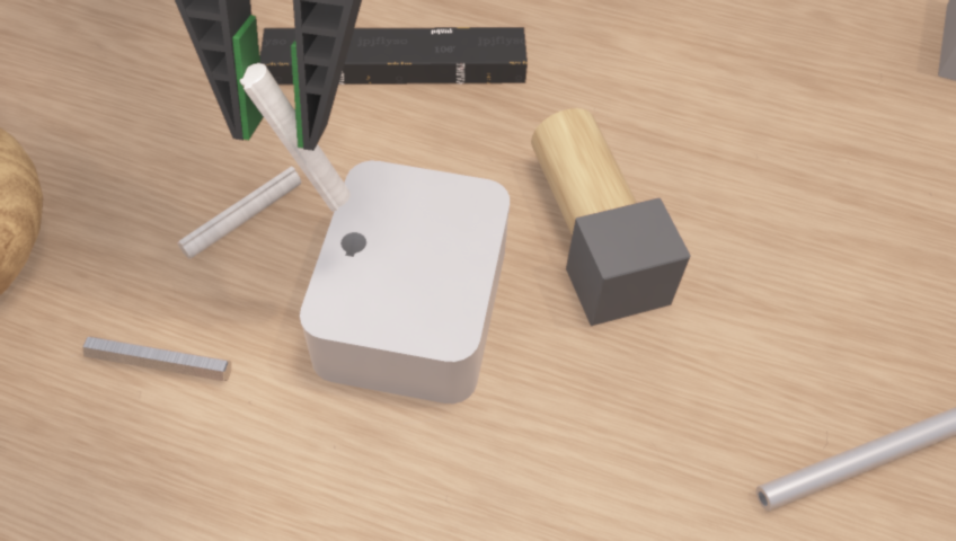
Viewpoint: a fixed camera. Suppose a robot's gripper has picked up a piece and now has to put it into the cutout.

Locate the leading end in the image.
[339, 198]

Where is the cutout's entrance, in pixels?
[353, 242]

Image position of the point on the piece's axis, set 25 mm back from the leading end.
[302, 145]

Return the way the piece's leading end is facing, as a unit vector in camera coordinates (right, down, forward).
[0.32, 0.57, 0.76]

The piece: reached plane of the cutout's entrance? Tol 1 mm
no

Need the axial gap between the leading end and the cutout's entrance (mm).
35

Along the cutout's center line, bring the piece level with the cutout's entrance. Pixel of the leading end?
[348, 259]

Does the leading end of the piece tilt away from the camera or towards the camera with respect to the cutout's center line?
towards

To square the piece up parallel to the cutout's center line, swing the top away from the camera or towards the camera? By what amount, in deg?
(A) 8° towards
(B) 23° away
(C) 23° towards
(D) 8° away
A

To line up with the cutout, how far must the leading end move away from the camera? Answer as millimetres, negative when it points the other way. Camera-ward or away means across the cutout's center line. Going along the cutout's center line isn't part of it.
7

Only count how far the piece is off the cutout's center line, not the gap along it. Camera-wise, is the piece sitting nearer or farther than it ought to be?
nearer

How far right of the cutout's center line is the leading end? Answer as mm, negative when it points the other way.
-3

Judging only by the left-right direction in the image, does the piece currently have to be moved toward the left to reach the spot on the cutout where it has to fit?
No

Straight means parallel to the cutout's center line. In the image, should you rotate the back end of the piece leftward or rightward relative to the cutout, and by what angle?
Rightward, 19°

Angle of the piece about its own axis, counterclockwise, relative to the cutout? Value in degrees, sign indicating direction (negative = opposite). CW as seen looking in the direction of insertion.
1

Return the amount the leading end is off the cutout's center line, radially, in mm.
7
